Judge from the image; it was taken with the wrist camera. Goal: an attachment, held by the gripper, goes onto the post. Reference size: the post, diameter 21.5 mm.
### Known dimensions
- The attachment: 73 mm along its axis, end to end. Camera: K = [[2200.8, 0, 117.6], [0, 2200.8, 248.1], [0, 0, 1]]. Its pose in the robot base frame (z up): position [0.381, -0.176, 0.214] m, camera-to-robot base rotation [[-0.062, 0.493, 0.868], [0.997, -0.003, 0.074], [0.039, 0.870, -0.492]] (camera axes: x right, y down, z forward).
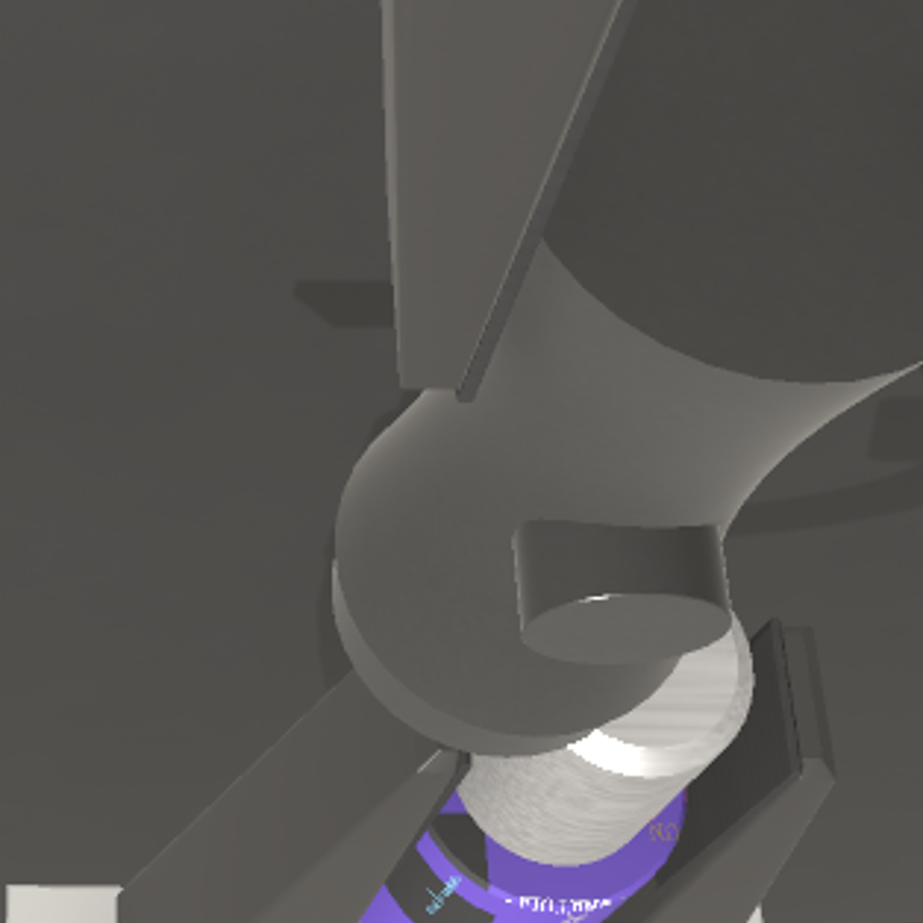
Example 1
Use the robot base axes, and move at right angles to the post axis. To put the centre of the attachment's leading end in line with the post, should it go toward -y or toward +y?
+y
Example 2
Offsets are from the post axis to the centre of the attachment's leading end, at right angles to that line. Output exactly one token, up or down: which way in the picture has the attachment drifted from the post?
up
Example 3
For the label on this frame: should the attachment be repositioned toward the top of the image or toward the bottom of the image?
Bottom
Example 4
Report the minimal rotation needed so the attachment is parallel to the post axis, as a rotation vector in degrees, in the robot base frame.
[0, 0, 0]
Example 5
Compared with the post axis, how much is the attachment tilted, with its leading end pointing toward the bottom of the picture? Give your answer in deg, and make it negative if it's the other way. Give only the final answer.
0
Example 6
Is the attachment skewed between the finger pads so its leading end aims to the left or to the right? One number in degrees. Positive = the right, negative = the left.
-1
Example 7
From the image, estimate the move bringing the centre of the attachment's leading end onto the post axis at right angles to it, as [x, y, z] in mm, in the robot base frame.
[0.0, 15.6, 1.4]
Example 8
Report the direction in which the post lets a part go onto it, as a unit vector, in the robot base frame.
[1.00, 0.00, 0.00]
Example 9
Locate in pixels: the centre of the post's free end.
(641, 652)
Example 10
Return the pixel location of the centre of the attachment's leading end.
(491, 599)
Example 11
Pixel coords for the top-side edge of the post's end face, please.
(630, 560)
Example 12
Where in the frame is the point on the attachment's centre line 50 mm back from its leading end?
(653, 331)
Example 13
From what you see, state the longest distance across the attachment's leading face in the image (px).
332 px
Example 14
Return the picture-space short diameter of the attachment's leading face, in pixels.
294 px
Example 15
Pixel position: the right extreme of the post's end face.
(737, 654)
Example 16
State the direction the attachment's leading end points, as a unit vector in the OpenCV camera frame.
[-0.06, 0.49, 0.87]
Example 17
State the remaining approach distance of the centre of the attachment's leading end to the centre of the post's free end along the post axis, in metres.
0.0104 m
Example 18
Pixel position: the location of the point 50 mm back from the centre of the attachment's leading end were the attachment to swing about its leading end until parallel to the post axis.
(652, 330)
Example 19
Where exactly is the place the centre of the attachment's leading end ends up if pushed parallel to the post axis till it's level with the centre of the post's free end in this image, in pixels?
(467, 640)
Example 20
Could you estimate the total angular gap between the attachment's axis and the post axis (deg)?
0 deg
